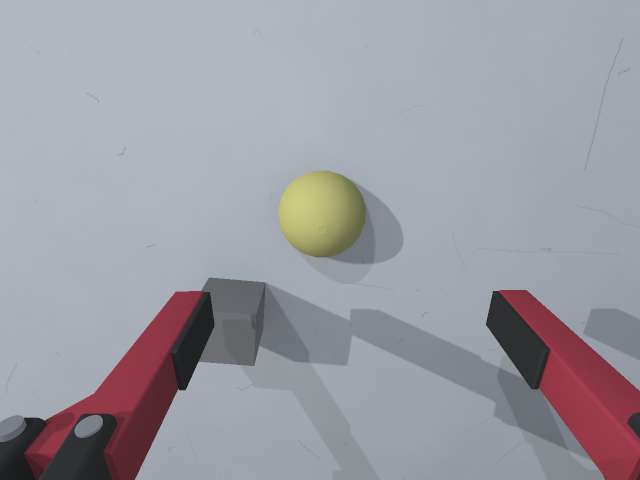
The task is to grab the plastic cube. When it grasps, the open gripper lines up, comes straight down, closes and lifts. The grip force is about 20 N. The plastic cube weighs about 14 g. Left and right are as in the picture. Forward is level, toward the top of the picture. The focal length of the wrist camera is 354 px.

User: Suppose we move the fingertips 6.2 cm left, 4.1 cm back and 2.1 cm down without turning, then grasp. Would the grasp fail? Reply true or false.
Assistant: true
